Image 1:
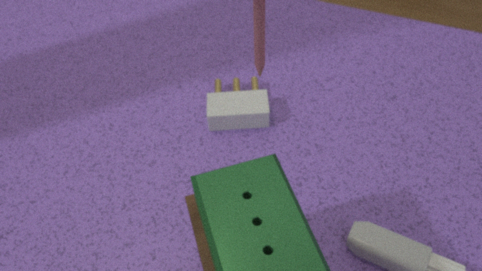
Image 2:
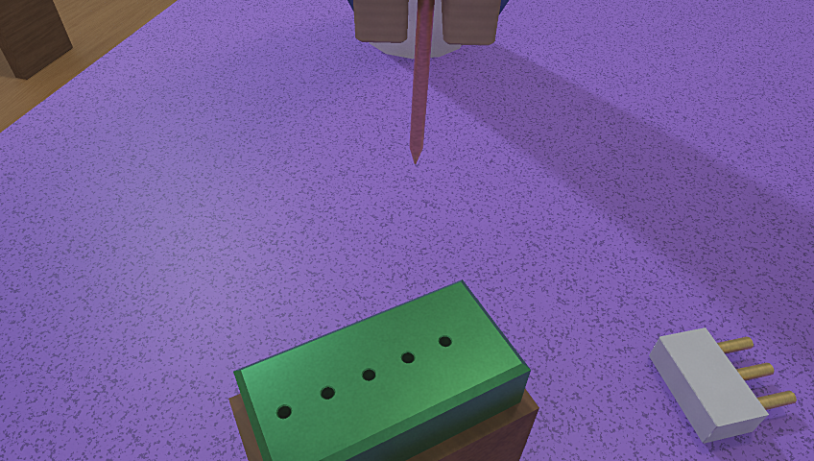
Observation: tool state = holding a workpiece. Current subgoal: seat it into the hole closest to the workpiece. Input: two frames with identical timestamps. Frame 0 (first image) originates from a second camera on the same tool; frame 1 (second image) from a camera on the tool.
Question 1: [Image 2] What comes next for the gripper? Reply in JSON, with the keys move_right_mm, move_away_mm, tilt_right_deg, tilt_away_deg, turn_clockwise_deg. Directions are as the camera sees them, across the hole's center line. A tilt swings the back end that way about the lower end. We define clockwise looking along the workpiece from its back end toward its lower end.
{"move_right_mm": 0.0, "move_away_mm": 1.6, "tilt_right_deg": -1, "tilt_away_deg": 0, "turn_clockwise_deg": 0}
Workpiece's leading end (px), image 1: [259, 76]
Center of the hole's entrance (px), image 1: [257, 221]
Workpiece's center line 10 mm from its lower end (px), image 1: [259, 38]
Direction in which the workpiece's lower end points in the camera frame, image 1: [0.04, 0.69, 0.72]
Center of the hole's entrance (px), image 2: [408, 357]
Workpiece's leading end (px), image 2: [415, 163]
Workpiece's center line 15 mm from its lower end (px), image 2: [420, 85]
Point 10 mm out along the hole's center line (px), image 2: [408, 334]
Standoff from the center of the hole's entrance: 62.8 mm
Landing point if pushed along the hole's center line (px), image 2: [408, 362]
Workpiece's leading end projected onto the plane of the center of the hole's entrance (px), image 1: [262, 221]

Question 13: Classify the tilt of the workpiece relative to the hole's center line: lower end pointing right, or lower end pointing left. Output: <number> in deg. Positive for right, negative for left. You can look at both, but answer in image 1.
0
